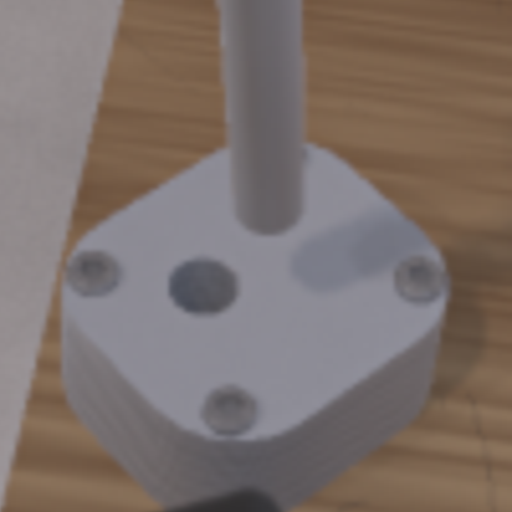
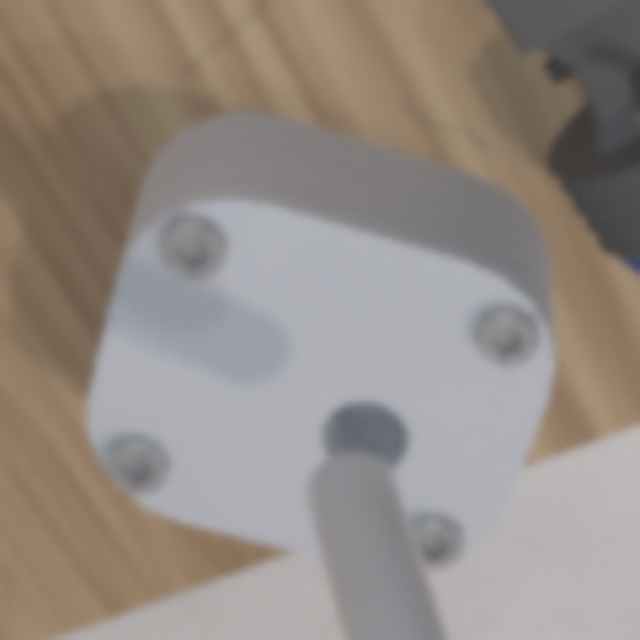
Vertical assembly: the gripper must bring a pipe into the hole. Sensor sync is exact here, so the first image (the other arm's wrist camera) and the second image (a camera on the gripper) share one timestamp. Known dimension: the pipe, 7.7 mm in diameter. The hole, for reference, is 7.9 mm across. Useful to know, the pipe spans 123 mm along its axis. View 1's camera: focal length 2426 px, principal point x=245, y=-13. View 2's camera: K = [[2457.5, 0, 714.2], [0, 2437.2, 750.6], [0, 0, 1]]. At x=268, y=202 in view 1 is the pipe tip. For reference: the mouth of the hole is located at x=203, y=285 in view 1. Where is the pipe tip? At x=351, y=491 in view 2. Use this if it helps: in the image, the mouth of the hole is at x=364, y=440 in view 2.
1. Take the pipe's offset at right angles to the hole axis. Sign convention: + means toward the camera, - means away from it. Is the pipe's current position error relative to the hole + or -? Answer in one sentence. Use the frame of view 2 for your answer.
The error is +.
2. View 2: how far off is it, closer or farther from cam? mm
closer, 7 mm
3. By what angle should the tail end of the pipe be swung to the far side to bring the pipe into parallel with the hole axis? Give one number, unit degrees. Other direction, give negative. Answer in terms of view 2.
3
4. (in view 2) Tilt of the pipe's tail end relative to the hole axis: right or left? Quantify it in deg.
right, 12 degrees
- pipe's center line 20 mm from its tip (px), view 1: x=264, y=104
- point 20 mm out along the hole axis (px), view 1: x=211, y=167
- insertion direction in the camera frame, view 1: [-0.05, 0.70, 0.71]
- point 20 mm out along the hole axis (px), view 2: x=353, y=566
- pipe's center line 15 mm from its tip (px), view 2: x=381, y=589
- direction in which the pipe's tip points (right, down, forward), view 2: [-0.27, -0.60, 0.76]
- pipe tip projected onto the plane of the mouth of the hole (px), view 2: x=362, y=372
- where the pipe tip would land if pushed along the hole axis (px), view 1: x=257, y=314
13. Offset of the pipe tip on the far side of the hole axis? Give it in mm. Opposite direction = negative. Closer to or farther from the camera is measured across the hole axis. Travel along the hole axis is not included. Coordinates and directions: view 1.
-3
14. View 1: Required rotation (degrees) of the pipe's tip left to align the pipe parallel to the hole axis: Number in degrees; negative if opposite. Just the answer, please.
4
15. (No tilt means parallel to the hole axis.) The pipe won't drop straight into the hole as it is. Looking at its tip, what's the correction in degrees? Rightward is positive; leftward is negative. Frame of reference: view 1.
-4°
